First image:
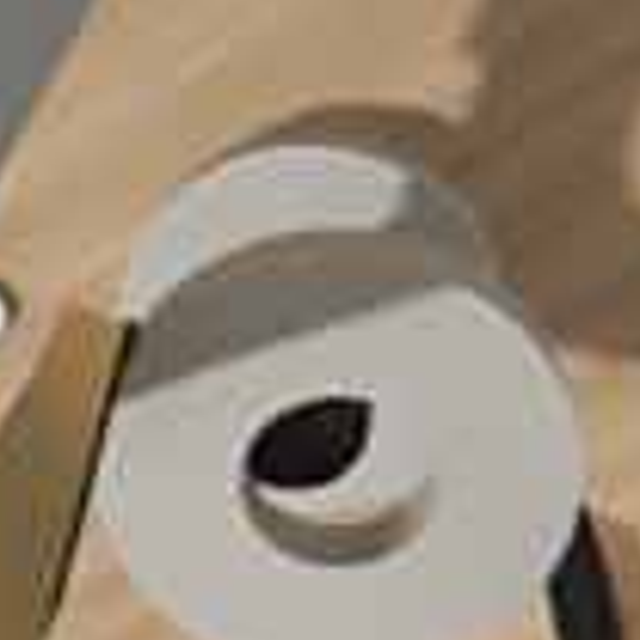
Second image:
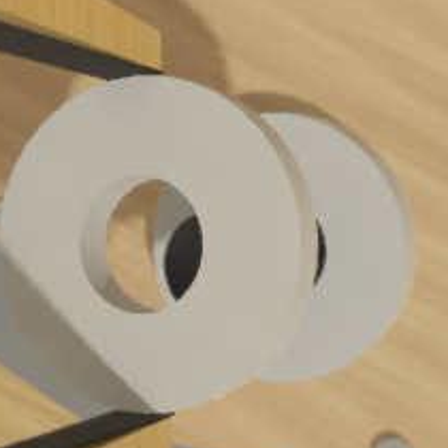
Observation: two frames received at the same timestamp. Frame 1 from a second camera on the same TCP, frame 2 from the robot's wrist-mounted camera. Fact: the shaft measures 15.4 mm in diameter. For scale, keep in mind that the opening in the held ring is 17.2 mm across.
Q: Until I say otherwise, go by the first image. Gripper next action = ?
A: Swing the held ring's tail end 5° left and 4° to the near side, pivoting on its leading end. Shift the held ring 4.8 mm left and 2.1 mm to the far side. Then guide it straight on.
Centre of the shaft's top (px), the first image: [290, 419]
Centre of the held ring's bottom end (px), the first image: [338, 445]
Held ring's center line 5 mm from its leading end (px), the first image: [338, 472]
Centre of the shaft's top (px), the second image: [213, 267]
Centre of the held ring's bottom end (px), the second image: [163, 244]
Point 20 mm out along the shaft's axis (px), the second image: [144, 289]
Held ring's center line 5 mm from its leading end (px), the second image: [146, 244]
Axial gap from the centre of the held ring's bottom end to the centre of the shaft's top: 8.1 mm
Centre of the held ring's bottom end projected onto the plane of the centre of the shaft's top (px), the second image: [190, 237]
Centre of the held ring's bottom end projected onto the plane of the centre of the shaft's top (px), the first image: [344, 410]
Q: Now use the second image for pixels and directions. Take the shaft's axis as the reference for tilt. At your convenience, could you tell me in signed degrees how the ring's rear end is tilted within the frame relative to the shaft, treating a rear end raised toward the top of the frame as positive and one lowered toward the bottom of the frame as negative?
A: +5°
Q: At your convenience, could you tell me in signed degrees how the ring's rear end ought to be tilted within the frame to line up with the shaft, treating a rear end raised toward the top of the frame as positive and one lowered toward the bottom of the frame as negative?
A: -5°
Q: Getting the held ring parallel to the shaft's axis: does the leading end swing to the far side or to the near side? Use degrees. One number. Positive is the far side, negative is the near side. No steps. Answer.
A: -4
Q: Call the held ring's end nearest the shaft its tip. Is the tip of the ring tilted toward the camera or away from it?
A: away
